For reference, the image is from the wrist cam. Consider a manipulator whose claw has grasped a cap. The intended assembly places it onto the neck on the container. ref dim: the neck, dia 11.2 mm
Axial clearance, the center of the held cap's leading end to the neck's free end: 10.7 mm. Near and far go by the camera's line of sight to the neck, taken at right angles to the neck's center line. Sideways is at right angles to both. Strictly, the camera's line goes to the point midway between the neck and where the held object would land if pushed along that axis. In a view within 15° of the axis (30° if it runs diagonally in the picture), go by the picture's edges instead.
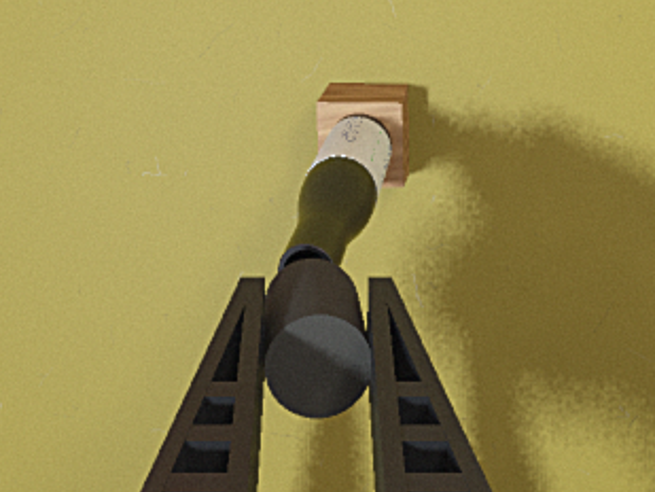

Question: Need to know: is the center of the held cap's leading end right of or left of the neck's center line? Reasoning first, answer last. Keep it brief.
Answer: Leading end at (311, 303), neck at (306, 273)
Gap along the axis ≈ 10.7 mm
Pushed straight on, it lands at (321, 277)
Its miss has a component of 15.5 px right
Scale that way ≈ 5.35 px/mm
Offset = 15.5 / 5.35 = 2.9 mm
So: Right

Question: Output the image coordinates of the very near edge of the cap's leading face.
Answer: (327, 260)

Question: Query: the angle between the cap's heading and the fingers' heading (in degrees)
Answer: 15°

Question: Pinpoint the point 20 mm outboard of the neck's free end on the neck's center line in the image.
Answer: (285, 323)
